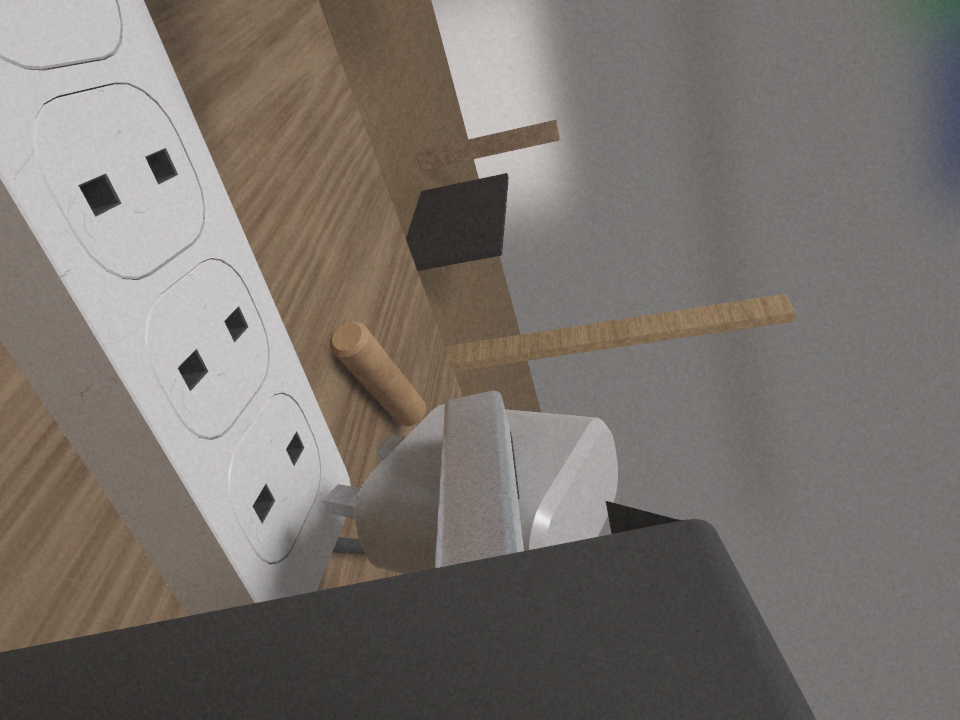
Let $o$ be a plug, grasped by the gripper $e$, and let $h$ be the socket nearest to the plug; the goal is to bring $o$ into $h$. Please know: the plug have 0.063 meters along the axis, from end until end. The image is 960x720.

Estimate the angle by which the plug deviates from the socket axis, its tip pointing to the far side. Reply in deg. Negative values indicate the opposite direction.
17
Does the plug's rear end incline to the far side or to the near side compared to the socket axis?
near side
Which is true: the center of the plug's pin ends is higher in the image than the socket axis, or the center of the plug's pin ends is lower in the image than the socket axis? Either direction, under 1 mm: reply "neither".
lower
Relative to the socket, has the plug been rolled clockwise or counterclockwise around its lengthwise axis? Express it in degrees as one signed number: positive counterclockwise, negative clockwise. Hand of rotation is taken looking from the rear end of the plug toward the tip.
-4
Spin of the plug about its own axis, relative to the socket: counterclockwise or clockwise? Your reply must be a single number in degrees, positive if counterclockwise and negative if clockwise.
-4
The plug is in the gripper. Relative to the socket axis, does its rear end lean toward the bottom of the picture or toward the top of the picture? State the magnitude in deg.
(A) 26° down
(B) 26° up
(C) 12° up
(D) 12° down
D
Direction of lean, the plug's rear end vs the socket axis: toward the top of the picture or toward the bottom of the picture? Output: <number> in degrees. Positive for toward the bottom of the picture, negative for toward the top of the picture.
12
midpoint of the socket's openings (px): (280, 474)
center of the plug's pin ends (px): (358, 471)
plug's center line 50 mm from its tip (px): (531, 500)
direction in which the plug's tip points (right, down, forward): [-0.86, -0.04, 0.51]
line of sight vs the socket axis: 59°
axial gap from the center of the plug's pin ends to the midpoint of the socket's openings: 22.1 mm
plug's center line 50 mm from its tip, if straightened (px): (548, 449)
